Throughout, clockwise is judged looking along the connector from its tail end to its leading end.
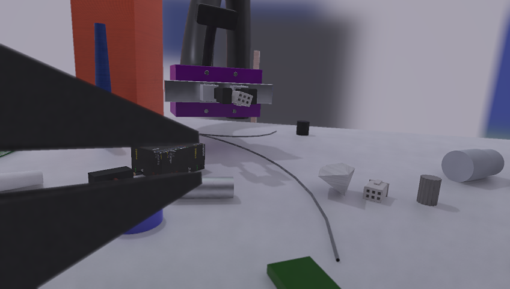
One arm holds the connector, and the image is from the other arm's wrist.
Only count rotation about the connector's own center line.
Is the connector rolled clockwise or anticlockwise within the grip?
Anticlockwise
